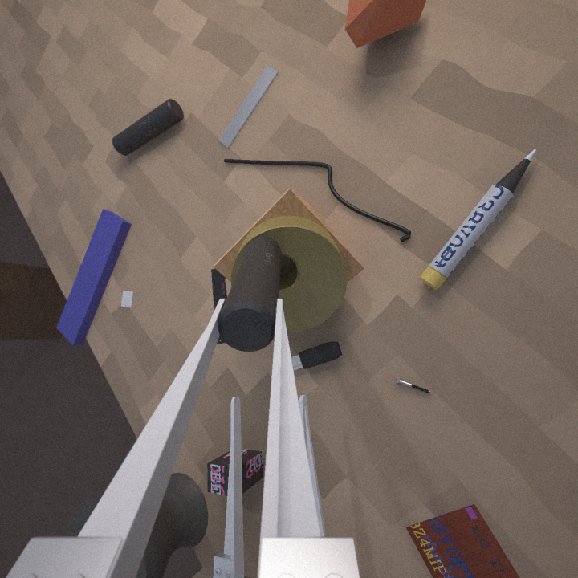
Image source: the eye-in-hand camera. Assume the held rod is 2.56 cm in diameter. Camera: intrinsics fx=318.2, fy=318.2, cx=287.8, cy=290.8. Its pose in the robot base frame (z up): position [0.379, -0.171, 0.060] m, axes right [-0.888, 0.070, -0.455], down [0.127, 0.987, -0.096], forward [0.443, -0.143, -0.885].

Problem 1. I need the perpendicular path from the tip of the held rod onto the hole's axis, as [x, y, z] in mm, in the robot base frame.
[-4.2, 14.7, -12.5]
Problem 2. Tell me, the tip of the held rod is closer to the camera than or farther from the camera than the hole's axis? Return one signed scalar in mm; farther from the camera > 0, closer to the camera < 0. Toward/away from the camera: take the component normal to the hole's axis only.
-14.9
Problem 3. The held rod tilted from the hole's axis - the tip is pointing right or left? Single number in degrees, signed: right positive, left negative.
0
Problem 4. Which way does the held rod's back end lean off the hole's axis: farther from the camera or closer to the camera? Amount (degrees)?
0°
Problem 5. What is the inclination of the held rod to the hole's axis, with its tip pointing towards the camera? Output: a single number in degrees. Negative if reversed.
0
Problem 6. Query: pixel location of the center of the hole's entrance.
(278, 273)
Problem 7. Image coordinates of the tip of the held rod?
(263, 252)
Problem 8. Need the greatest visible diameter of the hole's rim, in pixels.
38 px
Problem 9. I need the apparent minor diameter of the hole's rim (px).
35 px
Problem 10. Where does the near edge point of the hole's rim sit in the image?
(281, 255)
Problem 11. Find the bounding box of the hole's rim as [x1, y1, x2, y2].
[259, 255, 297, 290]
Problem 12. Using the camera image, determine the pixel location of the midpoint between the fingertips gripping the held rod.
(252, 304)
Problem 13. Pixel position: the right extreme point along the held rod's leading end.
(278, 254)
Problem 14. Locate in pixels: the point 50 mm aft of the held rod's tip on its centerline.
(257, 279)
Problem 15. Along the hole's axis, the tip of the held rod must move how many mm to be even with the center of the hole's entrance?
0.1 mm
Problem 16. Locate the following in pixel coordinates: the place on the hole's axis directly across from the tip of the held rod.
(278, 273)
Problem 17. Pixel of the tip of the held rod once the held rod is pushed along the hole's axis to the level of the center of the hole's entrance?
(263, 252)
